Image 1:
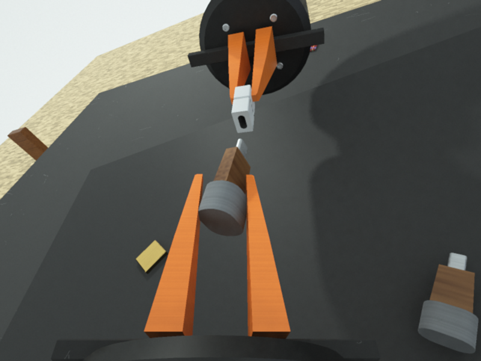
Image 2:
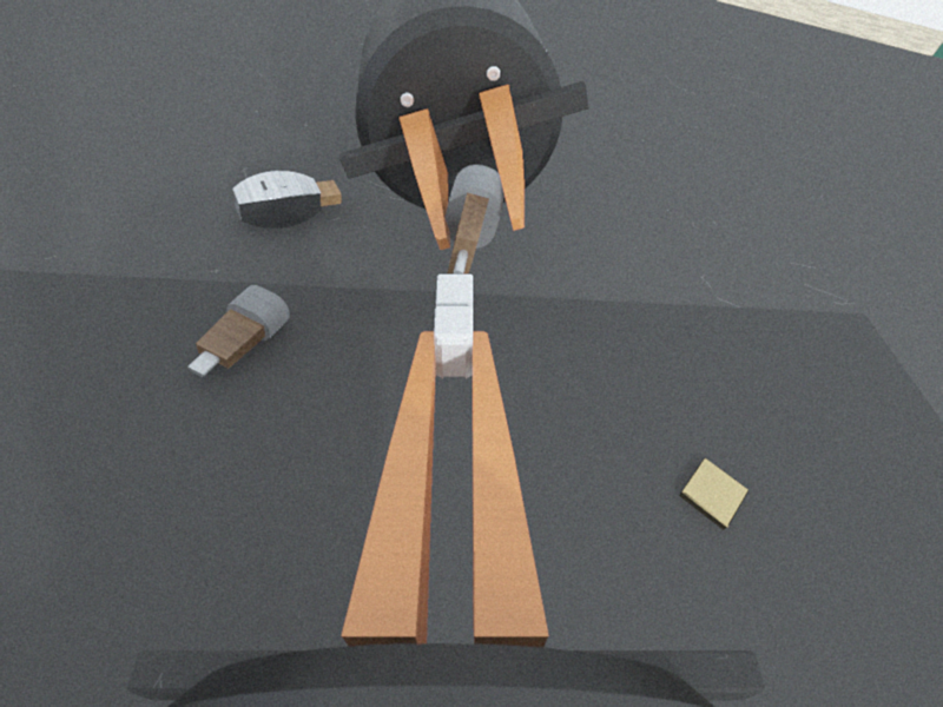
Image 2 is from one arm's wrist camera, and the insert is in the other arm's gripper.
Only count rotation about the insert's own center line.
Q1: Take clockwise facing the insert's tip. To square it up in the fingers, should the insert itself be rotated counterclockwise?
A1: Yes

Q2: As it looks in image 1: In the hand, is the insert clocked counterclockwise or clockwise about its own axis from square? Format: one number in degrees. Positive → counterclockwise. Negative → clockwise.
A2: 28

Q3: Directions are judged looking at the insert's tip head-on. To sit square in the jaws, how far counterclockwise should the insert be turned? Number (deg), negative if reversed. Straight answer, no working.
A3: 28
